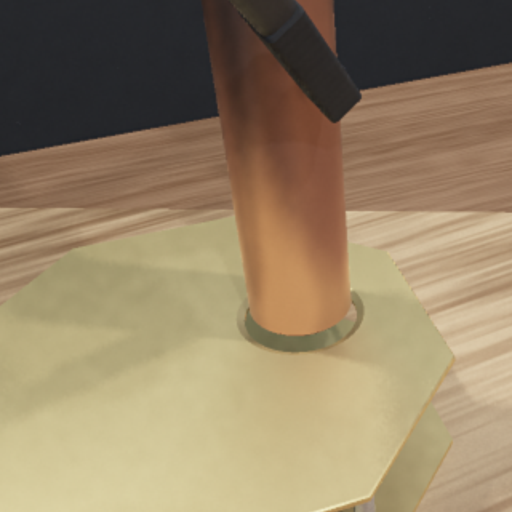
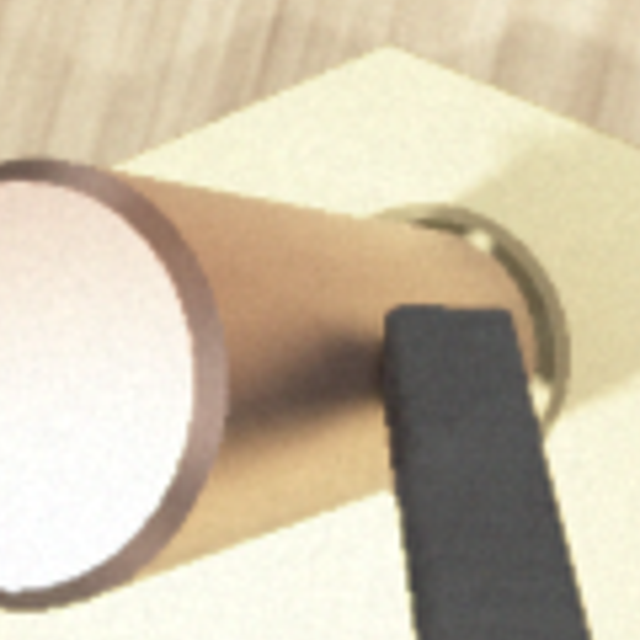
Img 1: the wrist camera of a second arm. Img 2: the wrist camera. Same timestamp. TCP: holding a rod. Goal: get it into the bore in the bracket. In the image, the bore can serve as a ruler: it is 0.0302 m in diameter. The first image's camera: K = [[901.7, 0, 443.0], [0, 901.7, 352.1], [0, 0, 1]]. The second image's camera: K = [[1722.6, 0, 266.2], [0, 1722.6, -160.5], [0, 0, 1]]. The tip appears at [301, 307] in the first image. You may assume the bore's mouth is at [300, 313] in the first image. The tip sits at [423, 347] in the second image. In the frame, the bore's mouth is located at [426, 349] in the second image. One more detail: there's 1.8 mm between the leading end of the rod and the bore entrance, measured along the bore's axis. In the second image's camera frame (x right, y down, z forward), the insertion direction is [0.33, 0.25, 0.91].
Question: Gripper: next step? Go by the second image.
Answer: It's lined up and straight, so slide it straight in.
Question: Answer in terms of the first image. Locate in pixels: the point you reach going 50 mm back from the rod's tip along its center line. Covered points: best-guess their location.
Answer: [282, 138]
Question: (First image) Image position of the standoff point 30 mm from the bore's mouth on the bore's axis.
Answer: [289, 218]
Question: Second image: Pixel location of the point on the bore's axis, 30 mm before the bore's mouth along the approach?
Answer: [356, 355]
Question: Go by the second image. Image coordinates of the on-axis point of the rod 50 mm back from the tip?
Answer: [293, 357]
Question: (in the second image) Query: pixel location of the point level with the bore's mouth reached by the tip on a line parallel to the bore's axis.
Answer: [427, 346]
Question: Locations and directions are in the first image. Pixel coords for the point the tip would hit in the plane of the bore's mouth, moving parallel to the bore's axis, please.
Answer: [301, 312]
